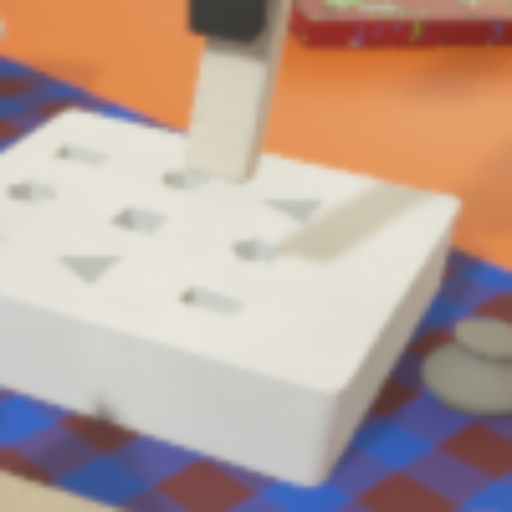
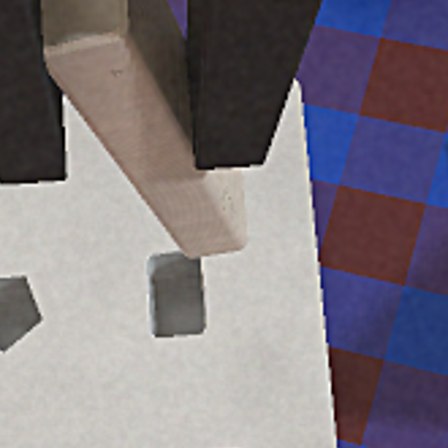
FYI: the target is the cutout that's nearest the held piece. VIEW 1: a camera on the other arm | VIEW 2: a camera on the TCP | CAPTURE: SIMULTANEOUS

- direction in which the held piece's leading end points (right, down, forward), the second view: [0.31, 0.16, 0.94]
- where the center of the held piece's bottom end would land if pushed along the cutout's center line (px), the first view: (201, 314)
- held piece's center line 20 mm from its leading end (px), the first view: (238, 72)
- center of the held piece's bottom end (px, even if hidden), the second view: (212, 205)
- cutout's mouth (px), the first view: (212, 300)
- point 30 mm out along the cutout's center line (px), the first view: (228, 173)
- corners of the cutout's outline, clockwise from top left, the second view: (145, 255), (199, 249), (206, 333), (151, 338)
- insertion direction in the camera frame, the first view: [-0.03, 0.80, 0.60]
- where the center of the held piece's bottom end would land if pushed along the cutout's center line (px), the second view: (221, 285)
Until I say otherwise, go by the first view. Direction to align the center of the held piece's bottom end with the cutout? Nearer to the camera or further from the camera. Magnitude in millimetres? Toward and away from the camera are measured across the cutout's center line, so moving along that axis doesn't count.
further, 7.1 mm
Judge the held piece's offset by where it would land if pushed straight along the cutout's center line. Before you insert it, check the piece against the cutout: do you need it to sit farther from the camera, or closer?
Farther
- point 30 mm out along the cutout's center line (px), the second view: (157, 223)
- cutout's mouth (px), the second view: (175, 293)
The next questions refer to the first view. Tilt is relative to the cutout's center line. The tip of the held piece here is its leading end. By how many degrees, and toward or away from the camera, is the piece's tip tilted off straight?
9 degrees, toward the camera.
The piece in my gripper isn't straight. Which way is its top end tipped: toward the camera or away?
Away from the camera.
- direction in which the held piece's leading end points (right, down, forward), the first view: [-0.12, 0.87, 0.47]
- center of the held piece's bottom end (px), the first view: (219, 174)
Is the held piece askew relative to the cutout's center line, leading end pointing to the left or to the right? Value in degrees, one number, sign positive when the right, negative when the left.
-4
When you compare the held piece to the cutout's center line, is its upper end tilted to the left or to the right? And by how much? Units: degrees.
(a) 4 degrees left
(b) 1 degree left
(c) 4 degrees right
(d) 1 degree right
c
